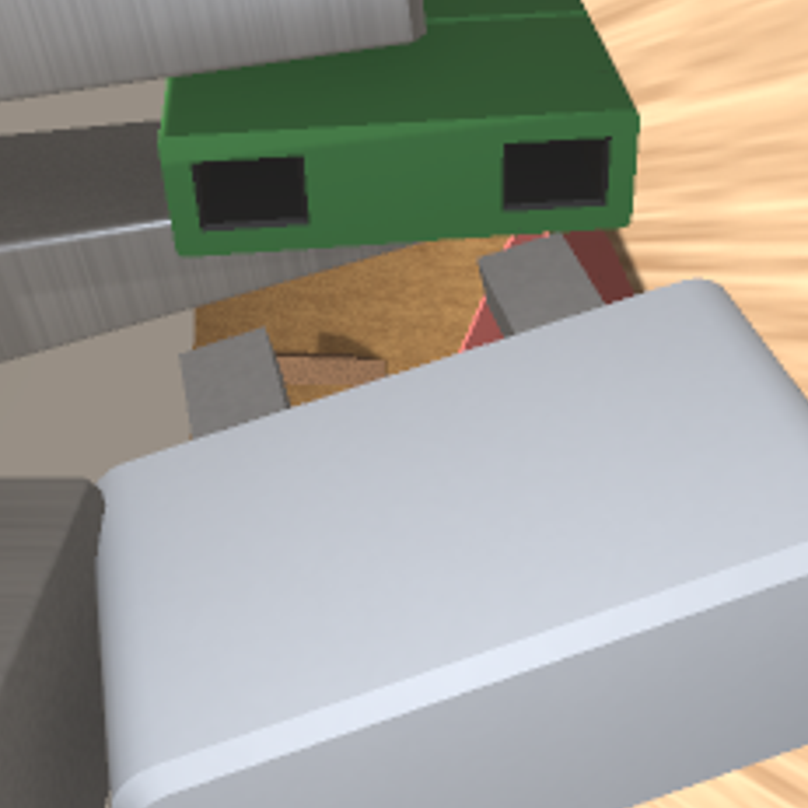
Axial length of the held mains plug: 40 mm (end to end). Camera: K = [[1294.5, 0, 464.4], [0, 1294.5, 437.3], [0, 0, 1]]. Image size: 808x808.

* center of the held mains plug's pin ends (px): (376, 310)
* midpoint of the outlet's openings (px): (405, 184)
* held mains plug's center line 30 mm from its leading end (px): (490, 612)
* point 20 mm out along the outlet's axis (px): (432, 343)
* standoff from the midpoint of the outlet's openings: 5.6 mm
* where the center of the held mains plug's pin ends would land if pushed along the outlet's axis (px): (371, 269)
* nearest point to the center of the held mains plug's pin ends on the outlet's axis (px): (411, 223)
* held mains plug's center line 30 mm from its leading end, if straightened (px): (413, 617)

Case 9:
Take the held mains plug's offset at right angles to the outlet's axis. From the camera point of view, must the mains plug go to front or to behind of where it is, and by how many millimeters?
To front, 6.7 mm

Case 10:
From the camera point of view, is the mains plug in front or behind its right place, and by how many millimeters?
Behind, 6.7 mm

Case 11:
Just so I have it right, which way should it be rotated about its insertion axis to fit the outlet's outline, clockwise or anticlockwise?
Clockwise

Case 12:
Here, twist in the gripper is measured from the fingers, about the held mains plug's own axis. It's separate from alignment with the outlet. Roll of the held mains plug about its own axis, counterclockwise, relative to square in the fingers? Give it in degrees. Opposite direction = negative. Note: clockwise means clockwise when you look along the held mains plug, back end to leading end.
11

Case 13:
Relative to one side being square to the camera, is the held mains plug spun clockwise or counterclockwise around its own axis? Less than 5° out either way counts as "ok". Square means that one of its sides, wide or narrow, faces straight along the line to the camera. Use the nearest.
ok

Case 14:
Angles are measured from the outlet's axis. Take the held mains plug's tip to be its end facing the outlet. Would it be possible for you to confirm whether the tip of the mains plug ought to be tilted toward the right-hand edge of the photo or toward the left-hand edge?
It ought to be tilted toward the right-hand edge.

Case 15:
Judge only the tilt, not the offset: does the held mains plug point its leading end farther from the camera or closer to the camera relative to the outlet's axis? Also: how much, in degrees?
closer, 2°

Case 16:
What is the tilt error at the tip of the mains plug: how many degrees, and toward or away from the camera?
2° toward the camera
